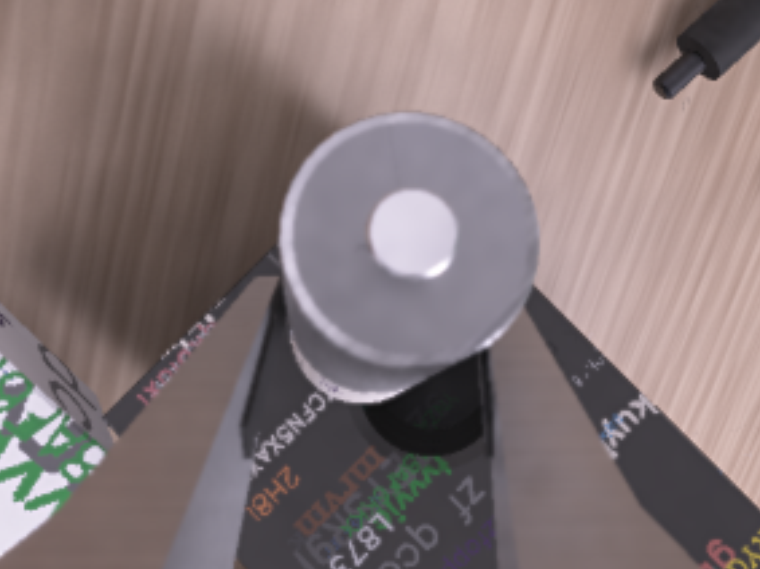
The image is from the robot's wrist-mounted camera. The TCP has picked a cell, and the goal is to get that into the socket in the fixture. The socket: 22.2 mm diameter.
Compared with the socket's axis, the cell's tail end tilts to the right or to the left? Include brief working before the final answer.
Leading end at (362, 331)
50 mm back along its center line: (390, 276)
If it were straight, that would be at (324, 352)
The difference has a component of 64.9 px to the right
At about 10.17 px/mm, that's 64.9 / 10.17 = 6.4 mm
Its tail end leans asin(6.4 / 50) = 7° that way, so its leading end points to the left
Answer: Right
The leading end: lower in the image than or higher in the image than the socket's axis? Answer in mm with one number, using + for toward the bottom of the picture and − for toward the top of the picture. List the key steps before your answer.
Leading end at (362, 331), socket at (431, 383)
Gap along the axis ≈ 2.0 mm
Pushed straight in, it lands at (363, 330)
Its miss has a component of 53.1 px toward the top of the picture
Scale that way ≈ 6.72 px/mm
Offset = 53.1 / 6.72 = 7.9 mm
Answer: -7.9
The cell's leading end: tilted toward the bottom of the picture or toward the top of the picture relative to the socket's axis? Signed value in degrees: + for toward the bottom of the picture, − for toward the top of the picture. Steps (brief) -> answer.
Leading end at (362, 331)
50 mm back along its center line: (390, 276)
If it were straight, that would be at (324, 352)
The difference has a component of 75.8 px toward the top of the picture
At about 10.21 px/mm, that's 75.8 / 10.21 = 7.4 mm
Its tail end leans asin(7.4 / 50) = 9° that way, so its leading end points toward the bottom of the picture
Answer: +9
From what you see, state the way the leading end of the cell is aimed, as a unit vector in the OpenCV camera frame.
[-0.12, 0.22, 0.97]
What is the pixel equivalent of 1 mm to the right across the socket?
6.7
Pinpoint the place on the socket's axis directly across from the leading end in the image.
(431, 385)
